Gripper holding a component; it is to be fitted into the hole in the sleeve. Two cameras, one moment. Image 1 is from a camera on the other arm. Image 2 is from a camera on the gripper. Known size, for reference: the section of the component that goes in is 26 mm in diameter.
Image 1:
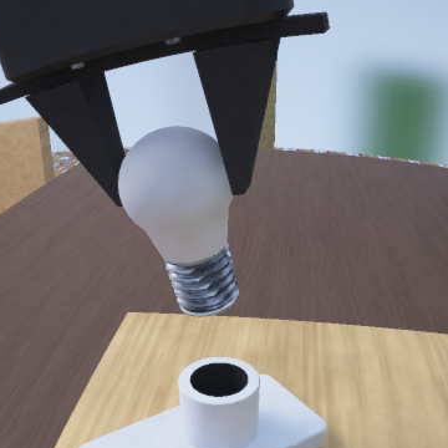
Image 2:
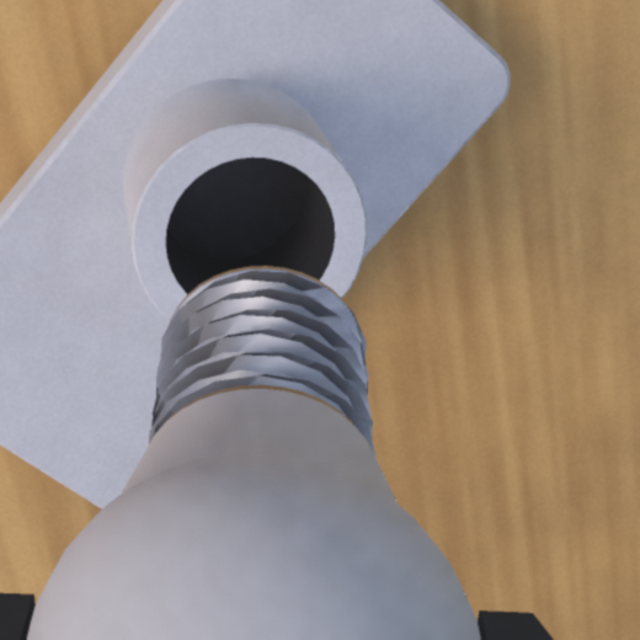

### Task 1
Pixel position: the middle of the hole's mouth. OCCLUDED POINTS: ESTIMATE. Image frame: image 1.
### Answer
(219, 378)

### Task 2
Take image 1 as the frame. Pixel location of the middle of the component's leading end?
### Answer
(209, 299)

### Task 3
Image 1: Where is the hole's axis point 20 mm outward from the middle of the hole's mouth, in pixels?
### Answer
(218, 341)

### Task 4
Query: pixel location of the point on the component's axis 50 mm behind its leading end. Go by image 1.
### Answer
(178, 190)

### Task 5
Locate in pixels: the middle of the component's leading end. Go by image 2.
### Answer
(263, 347)

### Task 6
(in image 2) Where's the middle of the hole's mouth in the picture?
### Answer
(251, 239)

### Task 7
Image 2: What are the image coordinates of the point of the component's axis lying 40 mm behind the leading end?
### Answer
(256, 578)

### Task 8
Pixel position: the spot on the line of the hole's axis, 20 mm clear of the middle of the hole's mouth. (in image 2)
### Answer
(270, 289)

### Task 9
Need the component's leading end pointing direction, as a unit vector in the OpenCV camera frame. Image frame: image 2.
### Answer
[0.04, -0.53, 0.85]

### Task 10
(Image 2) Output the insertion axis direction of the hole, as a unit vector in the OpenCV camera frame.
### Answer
[-0.13, -0.38, 0.92]

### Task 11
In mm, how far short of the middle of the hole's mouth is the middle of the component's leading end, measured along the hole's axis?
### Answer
39.4 mm

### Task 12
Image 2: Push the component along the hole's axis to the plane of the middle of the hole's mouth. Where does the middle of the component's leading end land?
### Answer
(226, 239)

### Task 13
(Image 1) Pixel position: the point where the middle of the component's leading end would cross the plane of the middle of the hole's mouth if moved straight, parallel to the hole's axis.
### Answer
(211, 377)

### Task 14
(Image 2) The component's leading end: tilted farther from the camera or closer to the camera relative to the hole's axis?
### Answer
Closer

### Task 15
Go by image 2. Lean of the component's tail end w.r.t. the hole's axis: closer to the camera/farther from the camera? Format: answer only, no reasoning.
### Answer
Farther

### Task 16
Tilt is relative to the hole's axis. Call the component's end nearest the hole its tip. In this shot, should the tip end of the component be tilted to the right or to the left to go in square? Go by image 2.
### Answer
It should be tilted to the left.

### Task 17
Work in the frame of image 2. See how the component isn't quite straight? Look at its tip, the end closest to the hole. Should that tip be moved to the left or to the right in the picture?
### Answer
Left

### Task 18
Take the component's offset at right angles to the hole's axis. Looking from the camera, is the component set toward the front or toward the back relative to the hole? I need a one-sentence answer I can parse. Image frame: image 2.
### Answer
It is set toward the front.

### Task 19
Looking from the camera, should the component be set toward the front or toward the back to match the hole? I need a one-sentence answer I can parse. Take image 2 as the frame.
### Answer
It should be set toward the back.
